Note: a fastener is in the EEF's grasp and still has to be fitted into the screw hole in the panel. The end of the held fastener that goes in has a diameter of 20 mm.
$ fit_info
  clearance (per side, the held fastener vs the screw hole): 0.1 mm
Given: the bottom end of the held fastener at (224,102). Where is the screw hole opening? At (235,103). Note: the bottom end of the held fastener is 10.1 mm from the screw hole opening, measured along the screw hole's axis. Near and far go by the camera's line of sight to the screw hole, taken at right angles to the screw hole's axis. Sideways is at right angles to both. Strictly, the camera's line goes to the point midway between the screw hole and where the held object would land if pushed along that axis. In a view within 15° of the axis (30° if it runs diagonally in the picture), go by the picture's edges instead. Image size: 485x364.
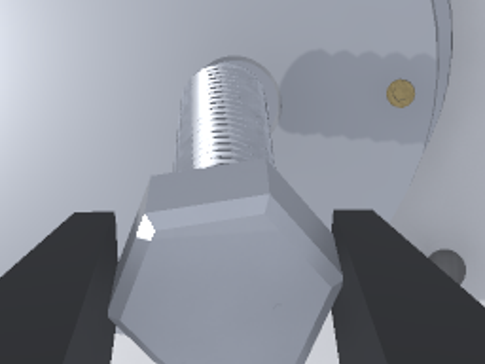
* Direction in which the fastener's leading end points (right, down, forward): [-0.04, -0.40, 0.92]
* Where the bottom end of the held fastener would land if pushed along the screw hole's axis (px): (236,95)
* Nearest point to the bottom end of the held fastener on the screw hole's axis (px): (223,109)
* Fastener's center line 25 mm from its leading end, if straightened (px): (189,120)
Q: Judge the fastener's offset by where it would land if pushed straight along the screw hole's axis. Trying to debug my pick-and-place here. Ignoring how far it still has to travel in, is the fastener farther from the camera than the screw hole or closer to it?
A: Closer
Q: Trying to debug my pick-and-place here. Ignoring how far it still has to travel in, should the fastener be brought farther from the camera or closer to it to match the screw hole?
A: Farther
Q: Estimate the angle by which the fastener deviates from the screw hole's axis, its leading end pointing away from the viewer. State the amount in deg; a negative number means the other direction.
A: 9
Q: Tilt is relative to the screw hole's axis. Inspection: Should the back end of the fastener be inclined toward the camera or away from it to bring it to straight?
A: The back end should be inclined 9° away from the camera.
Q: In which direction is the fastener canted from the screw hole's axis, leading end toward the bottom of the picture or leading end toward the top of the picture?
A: Up
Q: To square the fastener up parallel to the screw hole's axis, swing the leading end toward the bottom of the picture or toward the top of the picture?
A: Down
